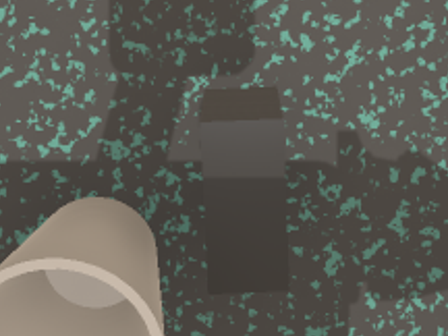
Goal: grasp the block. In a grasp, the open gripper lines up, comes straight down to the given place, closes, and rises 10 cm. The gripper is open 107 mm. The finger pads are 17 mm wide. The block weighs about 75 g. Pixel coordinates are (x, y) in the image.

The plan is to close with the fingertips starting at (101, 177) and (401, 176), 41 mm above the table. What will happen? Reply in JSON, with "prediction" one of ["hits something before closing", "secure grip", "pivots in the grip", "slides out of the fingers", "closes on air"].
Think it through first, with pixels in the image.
Way in: clear.
The fingers overlap it by 4 mm from their tips.
Width at the pads: 29 mm
Once gripped, the pads press on it head-on.
Weight: about 75 g
Center of mass: (244, 184), 10 mm horizontally from the middle of where it's gripped
The pads can hold that.
Answer: {"prediction": "secure grip"}
